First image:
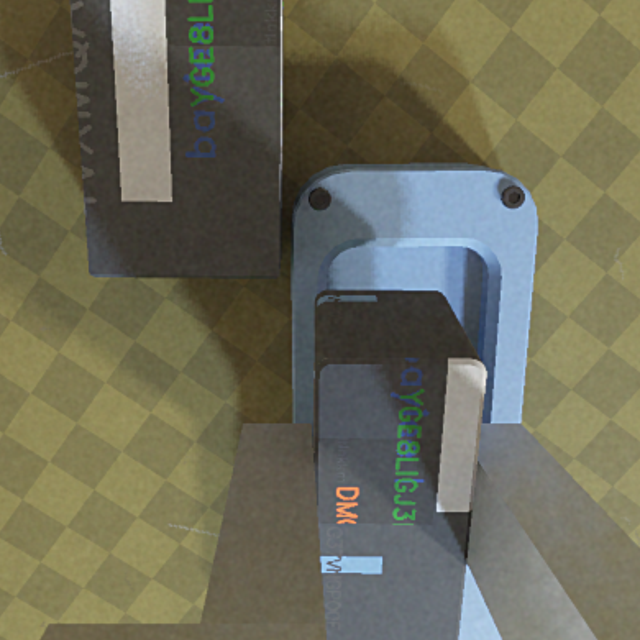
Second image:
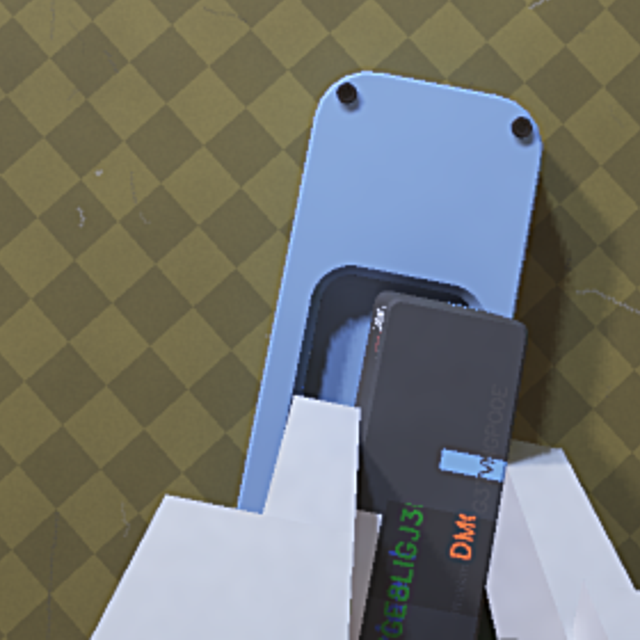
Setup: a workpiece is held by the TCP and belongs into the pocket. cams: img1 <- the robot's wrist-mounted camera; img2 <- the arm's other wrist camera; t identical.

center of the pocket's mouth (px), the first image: (404, 410)
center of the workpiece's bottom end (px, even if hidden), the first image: (374, 431)
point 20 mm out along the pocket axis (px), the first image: (421, 454)
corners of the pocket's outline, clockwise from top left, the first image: (327, 249), (493, 247), (472, 551), (326, 552)
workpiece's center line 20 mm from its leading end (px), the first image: (383, 488)
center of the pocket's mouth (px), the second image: (372, 452)
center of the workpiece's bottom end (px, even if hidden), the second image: (408, 454)
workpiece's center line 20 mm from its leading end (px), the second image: (419, 476)
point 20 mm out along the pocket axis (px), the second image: (373, 482)
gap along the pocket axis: 5.1 mm
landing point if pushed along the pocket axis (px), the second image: (407, 447)
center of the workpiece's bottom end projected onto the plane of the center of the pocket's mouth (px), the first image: (371, 420)

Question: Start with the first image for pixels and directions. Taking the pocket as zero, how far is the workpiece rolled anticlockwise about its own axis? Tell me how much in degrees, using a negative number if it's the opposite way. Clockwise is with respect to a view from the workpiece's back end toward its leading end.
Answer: 0

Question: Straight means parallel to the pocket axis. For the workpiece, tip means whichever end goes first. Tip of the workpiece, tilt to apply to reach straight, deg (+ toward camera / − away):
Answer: -4°

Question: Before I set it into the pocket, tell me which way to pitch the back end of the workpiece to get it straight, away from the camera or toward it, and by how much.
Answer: Toward the camera by 4°

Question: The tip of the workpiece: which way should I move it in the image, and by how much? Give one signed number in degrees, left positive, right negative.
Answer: 3°

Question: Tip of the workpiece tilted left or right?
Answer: Right
